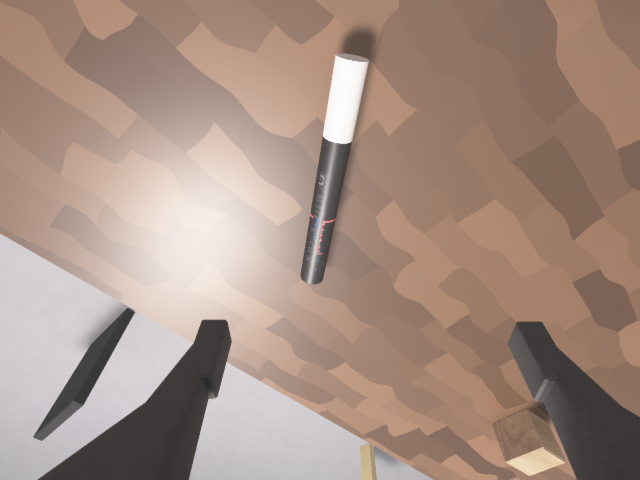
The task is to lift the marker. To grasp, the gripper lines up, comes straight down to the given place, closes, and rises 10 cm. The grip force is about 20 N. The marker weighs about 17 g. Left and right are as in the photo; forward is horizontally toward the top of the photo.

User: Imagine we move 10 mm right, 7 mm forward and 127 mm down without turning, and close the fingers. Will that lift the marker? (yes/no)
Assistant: no

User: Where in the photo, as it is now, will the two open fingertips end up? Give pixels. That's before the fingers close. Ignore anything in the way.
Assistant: (300, 125) and (435, 125)

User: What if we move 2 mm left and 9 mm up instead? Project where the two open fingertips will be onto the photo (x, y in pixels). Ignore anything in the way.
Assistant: (212, 361) and (516, 364)

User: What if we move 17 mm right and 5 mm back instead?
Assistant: (300, 343) and (574, 346)

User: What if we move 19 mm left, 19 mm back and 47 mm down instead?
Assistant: (212, 267) and (395, 267)

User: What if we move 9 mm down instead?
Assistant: (237, 303) and (497, 304)

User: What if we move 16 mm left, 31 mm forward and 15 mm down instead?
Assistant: (153, 184) and (450, 184)

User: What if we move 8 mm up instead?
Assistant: (223, 357) and (524, 359)

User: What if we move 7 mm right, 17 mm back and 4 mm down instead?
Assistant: (266, 360) and (513, 362)
